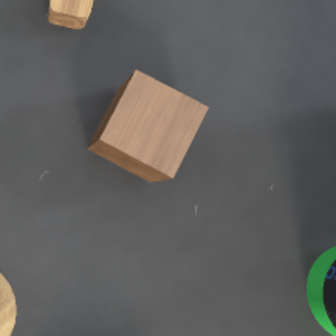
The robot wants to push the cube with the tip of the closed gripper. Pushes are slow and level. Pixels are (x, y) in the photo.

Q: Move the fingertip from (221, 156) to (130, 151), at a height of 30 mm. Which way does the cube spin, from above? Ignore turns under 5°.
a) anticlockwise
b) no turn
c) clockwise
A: c
